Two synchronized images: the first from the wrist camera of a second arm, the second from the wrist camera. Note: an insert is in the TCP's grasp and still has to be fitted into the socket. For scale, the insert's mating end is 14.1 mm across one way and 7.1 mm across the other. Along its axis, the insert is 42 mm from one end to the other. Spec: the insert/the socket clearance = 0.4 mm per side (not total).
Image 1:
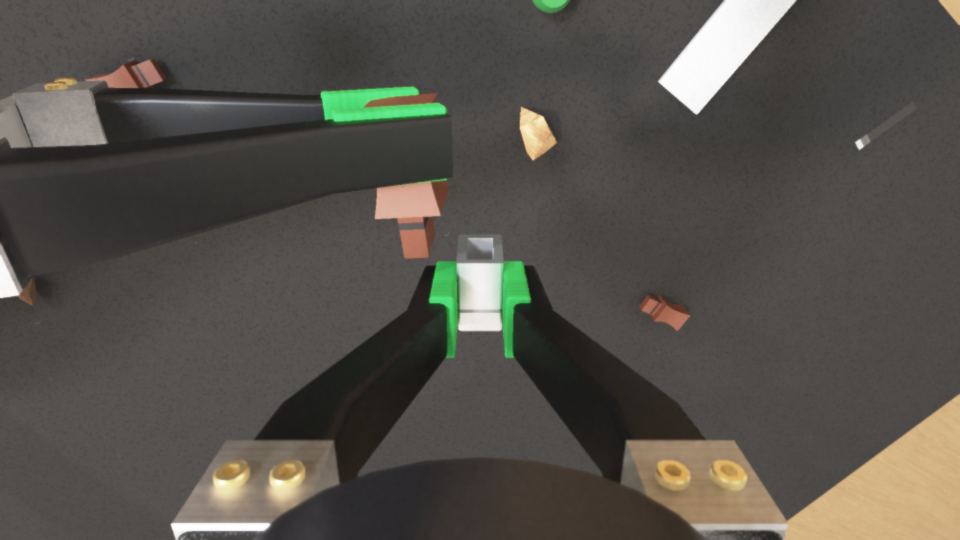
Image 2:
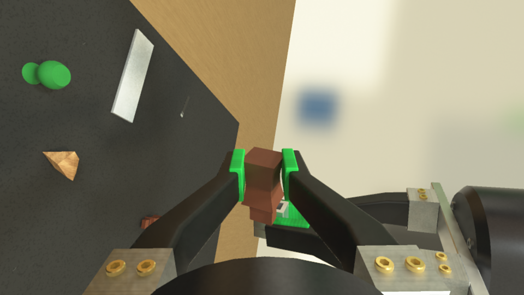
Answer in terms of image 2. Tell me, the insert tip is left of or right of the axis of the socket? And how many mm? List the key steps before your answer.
Tip at (263, 219), socket at (271, 204)
Gap along the axis ≈ 0.8 mm
Pushed straight in, it lands at (263, 220)
Its miss has a component of 8.1 px left
Scale that way ≈ 1.6 px/mm
Offset = 8.1 / 1.6 = 5.1 mm
Answer: 5.1 mm left
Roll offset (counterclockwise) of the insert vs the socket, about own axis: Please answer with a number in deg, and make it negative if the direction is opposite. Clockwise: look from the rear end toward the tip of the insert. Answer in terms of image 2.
-4
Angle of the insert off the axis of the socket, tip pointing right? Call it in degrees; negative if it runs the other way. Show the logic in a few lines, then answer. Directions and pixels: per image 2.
Tip at (263, 219)
30 mm back along its center line: (263, 176)
If it were straight, that would be at (262, 173)
The difference has a component of 1.1 px right
At about 1.8 px/mm, that's 1.1 / 1.8 = 0.6 mm
Its rear end leans asin(0.6 / 30) = 1° that way, so its tip points left
Answer: -1
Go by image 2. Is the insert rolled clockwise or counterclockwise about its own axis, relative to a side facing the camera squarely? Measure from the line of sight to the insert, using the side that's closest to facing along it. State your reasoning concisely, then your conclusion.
Across its tip, its midline runs from (252, 216) to (273, 222)
Square to the camera, that would run from (251, 219) to (274, 219)
So it's rolled about 23° clockwise
Answer: clockwise
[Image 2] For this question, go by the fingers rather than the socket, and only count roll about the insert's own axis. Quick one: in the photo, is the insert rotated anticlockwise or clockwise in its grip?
It's rotated clockwise in its grip.
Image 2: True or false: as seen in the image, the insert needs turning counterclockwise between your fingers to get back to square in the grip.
True
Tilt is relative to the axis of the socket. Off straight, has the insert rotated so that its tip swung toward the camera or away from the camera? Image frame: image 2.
Away from the camera
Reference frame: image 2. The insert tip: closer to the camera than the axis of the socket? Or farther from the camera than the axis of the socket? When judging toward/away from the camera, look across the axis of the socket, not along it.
closer
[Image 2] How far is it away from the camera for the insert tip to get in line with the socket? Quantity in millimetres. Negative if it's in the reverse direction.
+17.1
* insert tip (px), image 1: (420, 247)
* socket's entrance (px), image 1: (479, 248)
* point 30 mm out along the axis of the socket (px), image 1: (479, 150)
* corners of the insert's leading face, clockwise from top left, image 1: (413, 237), (434, 236), (428, 257), (405, 258)
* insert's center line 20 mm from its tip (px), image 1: (410, 184)
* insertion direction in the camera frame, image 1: [0.00, 0.88, 0.47]
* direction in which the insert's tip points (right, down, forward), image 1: [0.08, 0.86, 0.51]
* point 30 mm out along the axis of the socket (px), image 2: (270, 162)
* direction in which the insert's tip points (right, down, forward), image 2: [0.00, 0.89, 0.45]
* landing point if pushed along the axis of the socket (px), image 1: (420, 249)
